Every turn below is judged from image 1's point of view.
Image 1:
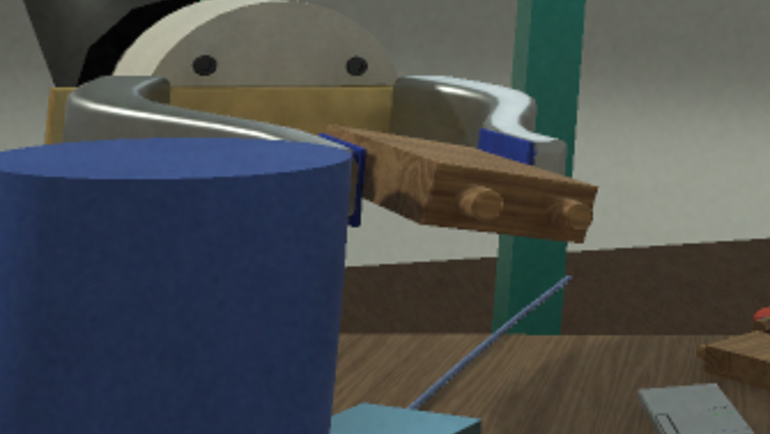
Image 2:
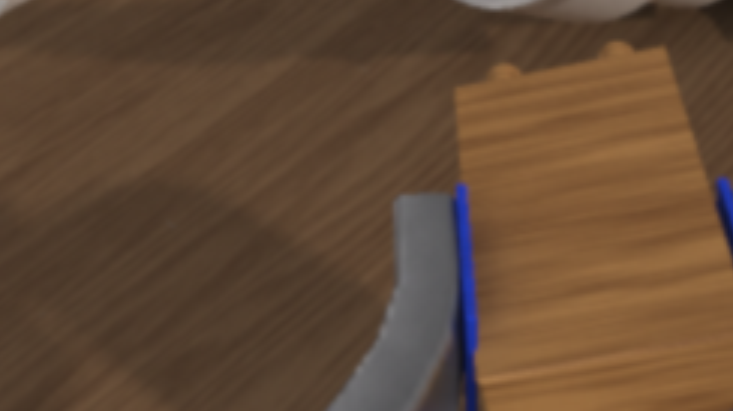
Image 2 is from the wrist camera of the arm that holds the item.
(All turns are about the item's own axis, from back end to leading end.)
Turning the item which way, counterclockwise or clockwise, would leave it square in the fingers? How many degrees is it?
11 degrees counterclockwise
